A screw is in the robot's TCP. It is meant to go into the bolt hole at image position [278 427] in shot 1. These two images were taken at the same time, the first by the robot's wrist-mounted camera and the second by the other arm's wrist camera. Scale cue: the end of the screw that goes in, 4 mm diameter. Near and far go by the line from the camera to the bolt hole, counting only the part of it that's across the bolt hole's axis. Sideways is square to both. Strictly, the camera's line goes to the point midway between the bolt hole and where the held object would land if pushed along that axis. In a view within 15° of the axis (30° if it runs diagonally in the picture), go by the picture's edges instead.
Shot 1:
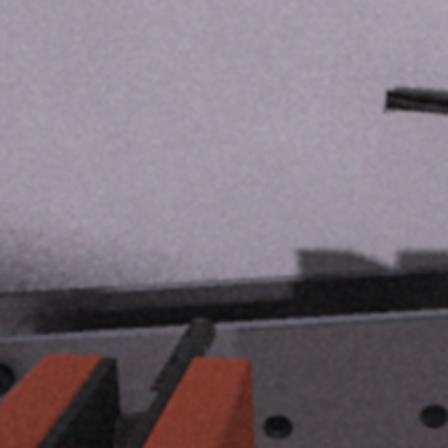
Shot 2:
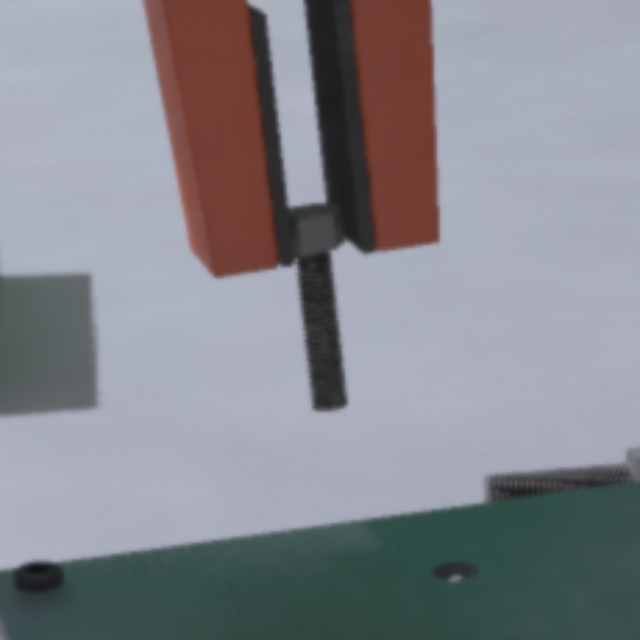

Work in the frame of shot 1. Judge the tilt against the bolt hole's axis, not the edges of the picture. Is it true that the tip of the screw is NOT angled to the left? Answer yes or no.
yes

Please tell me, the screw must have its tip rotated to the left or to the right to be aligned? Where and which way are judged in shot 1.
To the left.

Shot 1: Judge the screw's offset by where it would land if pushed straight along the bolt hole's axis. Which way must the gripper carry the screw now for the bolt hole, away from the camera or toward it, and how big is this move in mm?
Away from the camera, 21 mm.

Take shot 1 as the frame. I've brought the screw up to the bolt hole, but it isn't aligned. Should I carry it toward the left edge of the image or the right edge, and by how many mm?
The right edge, 14 mm

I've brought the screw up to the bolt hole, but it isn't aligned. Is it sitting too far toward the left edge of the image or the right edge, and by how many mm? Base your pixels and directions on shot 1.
The left edge, 14 mm
